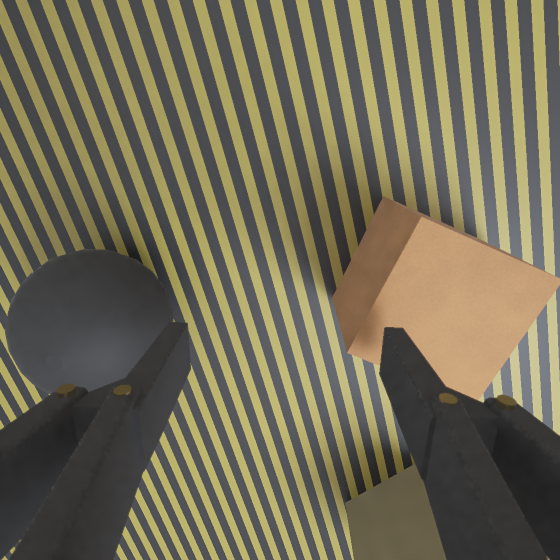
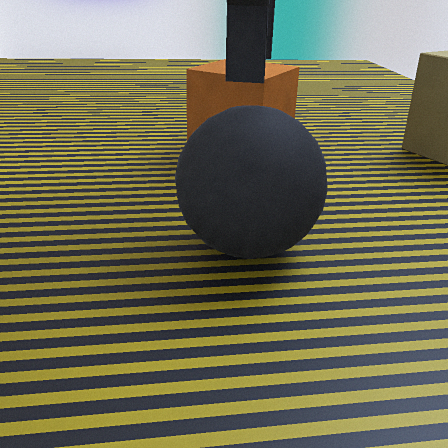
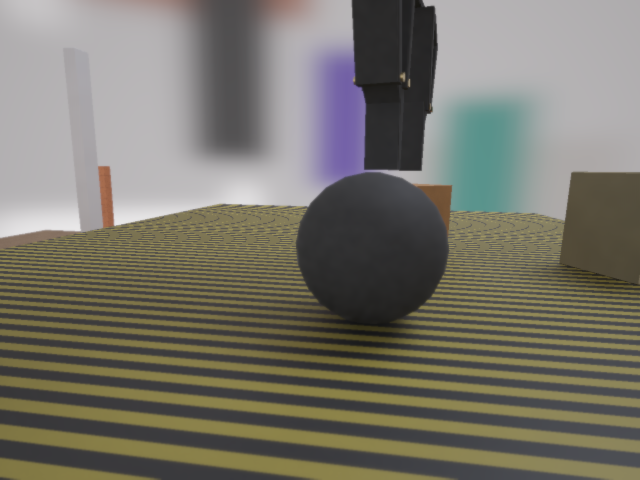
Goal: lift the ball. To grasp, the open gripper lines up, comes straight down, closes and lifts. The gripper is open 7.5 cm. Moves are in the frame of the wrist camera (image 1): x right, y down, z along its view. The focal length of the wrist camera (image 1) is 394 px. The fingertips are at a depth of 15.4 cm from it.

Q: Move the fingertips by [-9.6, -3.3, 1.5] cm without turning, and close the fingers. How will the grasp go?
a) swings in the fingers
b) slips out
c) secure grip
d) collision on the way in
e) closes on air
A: b
